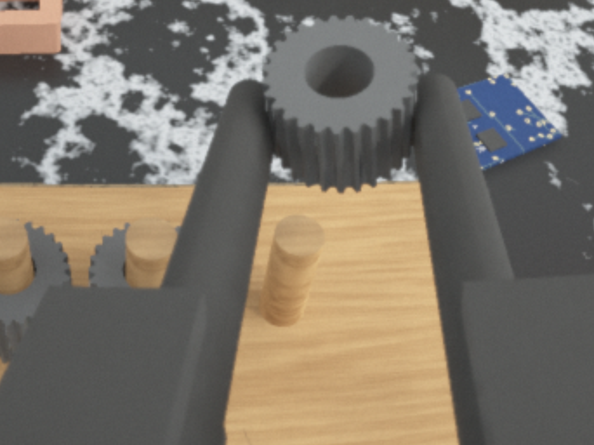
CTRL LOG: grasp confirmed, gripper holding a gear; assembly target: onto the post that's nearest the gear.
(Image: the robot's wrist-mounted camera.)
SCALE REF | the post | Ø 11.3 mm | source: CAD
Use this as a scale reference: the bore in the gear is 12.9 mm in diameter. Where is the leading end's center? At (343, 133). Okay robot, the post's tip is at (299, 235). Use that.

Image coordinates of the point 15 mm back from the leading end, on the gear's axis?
(340, 84)
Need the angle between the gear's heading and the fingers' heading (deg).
61°
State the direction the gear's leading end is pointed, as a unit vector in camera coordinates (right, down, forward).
[0.00, 0.66, 0.75]
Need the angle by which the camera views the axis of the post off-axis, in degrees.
37°
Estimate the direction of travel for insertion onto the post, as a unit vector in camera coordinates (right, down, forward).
[-0.22, 0.72, 0.66]
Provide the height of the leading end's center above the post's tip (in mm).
30.6 mm
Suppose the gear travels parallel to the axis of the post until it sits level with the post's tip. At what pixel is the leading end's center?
(317, 224)
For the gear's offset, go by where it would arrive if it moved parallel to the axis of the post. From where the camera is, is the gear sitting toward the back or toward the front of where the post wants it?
back
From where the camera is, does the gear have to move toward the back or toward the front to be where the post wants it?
front
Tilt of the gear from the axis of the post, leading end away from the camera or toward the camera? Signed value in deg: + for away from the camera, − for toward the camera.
8
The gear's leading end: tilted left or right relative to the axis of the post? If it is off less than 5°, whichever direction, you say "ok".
right
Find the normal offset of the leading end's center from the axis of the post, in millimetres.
5.2 mm
